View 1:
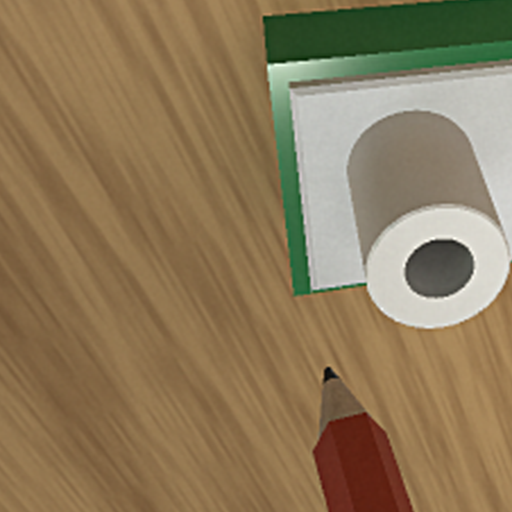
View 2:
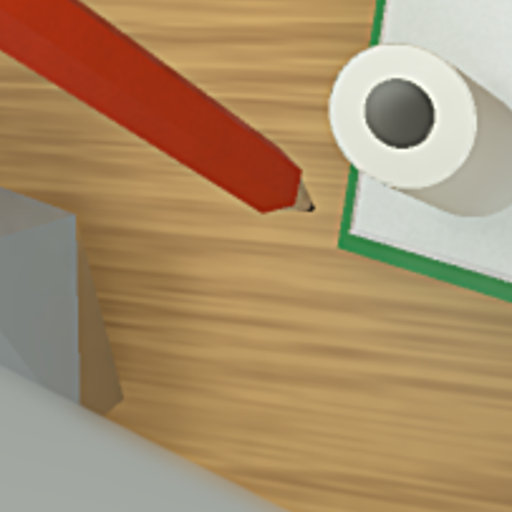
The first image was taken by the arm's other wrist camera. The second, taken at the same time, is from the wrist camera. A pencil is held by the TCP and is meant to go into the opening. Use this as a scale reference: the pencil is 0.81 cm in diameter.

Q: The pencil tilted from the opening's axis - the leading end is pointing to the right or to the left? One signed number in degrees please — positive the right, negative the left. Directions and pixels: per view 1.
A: -6
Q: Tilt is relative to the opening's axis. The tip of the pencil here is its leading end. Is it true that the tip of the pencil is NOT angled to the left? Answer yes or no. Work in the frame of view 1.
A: no
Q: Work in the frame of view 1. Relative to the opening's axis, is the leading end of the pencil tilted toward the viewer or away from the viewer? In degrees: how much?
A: 1° toward
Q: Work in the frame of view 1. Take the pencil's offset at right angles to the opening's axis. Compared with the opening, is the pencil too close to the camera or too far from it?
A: Too close
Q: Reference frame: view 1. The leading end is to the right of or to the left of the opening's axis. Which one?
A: left
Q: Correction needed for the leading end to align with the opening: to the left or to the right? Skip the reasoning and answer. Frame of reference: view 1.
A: right
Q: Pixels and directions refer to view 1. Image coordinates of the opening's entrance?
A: (439, 268)
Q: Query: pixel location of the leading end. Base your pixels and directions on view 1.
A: (327, 369)
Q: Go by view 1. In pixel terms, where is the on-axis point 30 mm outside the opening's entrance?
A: (476, 401)
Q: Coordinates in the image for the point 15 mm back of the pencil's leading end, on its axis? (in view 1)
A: (351, 447)
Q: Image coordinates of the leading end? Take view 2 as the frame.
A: (311, 207)
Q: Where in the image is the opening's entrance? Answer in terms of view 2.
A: (399, 113)
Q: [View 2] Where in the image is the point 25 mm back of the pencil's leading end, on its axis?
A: (233, 155)
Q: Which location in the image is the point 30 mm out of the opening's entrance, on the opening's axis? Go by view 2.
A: (320, 67)
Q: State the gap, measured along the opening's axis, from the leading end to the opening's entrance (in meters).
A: 0.0211
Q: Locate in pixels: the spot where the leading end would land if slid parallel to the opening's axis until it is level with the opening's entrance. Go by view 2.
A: (368, 228)
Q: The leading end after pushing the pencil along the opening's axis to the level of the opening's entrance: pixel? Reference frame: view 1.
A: (316, 276)
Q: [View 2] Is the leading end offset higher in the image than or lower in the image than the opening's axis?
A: lower
